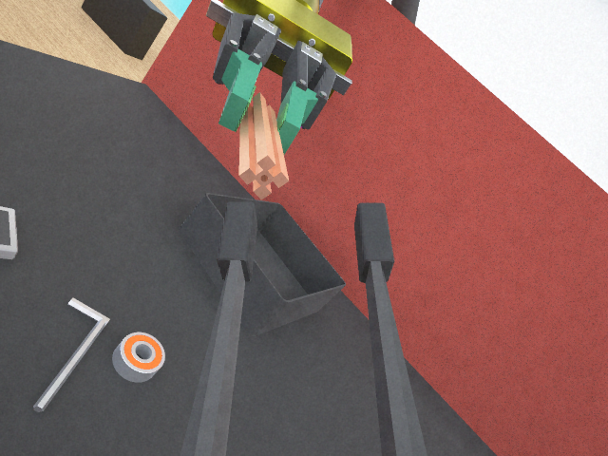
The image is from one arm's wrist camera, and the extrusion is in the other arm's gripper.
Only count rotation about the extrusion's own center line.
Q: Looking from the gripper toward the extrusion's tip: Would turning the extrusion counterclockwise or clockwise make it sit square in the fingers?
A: clockwise
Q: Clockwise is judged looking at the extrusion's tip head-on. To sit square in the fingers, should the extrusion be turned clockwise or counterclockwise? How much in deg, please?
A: counterclockwise, 27 degrees
